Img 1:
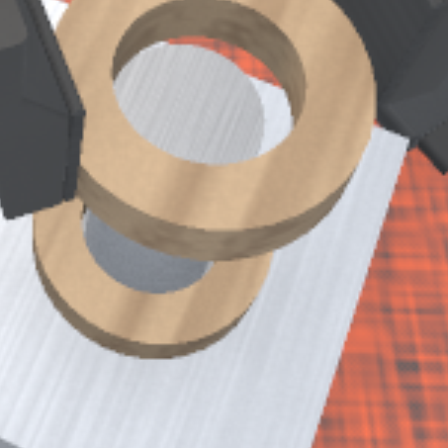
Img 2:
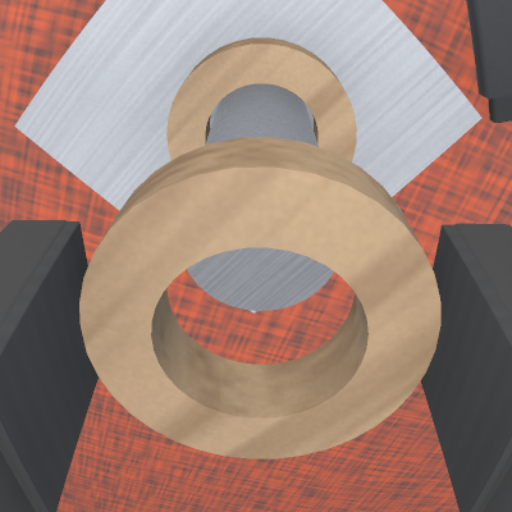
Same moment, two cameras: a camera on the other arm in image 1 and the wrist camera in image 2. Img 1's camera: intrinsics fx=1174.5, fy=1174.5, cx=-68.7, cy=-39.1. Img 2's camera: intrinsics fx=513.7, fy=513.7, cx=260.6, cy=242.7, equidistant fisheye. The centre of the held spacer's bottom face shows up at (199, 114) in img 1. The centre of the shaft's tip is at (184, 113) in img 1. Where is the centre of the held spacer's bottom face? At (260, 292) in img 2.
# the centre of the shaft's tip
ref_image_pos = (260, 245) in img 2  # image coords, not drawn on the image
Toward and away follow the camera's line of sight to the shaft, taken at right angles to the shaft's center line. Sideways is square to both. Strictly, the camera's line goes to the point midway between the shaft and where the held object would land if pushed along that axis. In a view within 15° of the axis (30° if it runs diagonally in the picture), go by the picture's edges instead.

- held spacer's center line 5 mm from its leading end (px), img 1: (203, 95)
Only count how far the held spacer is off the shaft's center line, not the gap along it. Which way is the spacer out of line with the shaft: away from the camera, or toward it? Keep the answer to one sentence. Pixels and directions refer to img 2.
It is out of line away from the camera.
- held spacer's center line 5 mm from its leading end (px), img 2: (260, 316)
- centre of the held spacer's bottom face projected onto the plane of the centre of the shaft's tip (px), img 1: (193, 133)
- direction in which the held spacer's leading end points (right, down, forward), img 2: [0.01, -0.46, 0.89]
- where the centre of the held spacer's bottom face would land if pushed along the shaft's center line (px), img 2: (260, 265)
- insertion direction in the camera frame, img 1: [0.06, 0.53, 0.85]
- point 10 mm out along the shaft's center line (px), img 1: (193, 80)
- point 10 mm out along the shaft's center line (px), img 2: (260, 291)
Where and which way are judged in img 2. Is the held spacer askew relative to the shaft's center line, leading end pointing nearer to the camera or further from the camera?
further
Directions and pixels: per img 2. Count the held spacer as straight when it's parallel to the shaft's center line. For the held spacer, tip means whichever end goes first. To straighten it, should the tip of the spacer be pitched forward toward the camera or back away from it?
The tip should be pitched forward toward the camera.
